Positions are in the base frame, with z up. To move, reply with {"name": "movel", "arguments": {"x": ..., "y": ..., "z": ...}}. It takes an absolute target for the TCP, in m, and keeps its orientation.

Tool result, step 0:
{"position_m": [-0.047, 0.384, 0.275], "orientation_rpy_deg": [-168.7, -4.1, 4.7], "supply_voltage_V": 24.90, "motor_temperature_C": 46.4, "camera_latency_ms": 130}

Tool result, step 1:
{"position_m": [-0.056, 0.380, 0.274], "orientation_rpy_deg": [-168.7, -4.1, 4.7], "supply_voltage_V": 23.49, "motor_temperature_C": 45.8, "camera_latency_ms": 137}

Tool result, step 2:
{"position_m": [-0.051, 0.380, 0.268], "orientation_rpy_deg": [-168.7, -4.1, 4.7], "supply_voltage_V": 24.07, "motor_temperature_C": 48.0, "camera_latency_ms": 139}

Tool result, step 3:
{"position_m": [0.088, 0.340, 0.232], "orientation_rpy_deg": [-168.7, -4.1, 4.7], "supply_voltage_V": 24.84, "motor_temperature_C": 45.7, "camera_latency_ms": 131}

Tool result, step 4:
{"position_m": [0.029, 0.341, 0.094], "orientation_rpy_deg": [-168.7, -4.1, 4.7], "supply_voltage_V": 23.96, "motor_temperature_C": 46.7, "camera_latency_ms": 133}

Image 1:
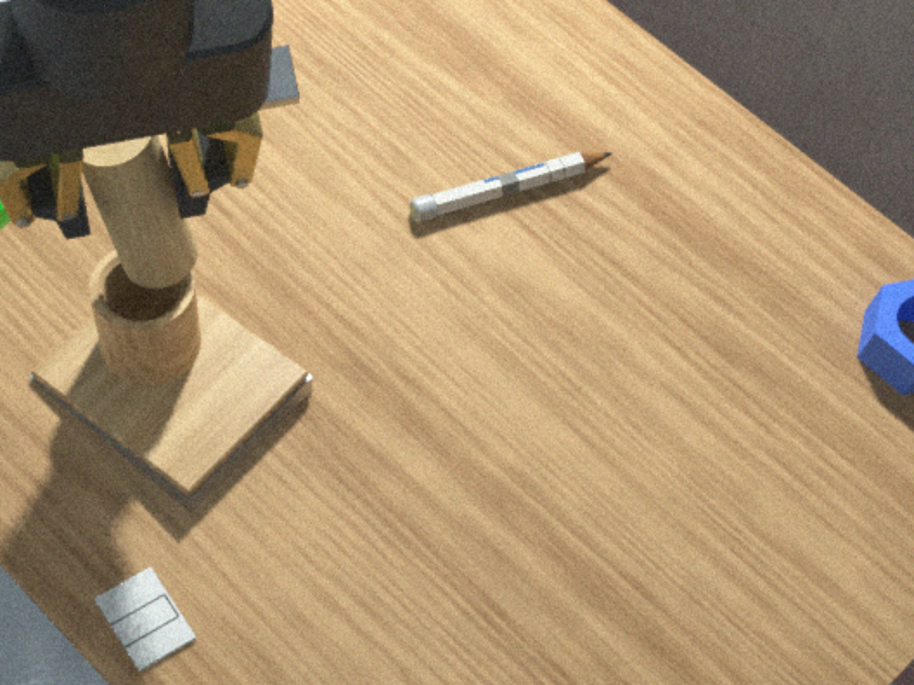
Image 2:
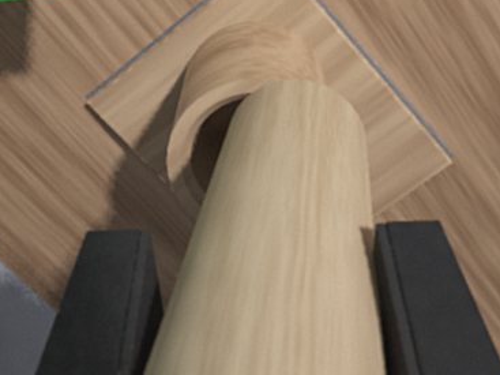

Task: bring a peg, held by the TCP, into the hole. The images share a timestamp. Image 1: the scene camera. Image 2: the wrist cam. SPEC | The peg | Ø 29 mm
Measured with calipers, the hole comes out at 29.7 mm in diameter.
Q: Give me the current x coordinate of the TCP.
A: 0.029 m
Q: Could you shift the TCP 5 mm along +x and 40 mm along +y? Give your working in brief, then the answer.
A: Now at [0.029, 0.341, 0.094]
Move by [0.005, 0.040, 0.000]
x: 0.029 + 0.005 = 0.034
y: 0.341 + 0.040 = 0.381
z: 0.094 + 0.000 = 0.094
Answer: {"name": "movel", "arguments": {"x": 0.034, "y": 0.381, "z": 0.094}}
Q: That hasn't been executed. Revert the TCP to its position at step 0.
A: {"name": "movel", "arguments": {"x": -0.047, "y": 0.384, "z": 0.275}}
